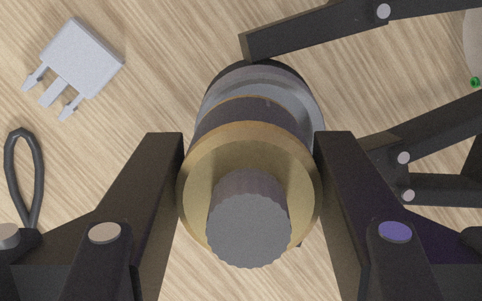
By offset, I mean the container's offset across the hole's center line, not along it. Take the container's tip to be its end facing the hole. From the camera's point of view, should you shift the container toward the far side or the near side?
The far side

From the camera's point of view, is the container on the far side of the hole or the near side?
The near side

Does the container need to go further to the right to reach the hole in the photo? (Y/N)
Y

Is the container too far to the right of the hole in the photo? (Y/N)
N

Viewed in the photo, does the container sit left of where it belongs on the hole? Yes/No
Yes

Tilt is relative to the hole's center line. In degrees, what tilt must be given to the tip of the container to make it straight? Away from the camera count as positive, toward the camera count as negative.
-3°

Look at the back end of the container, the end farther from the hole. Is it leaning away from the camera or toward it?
Toward it

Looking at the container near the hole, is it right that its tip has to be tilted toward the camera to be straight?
Yes
